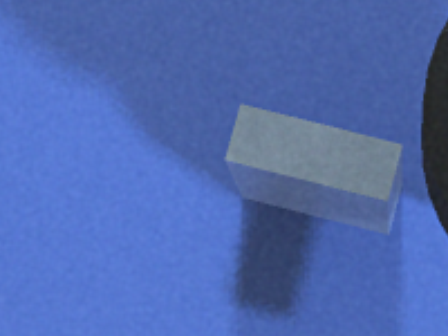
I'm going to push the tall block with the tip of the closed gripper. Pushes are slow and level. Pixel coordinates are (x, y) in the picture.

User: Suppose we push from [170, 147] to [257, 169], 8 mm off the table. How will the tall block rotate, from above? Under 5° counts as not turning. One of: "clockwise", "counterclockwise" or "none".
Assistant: none
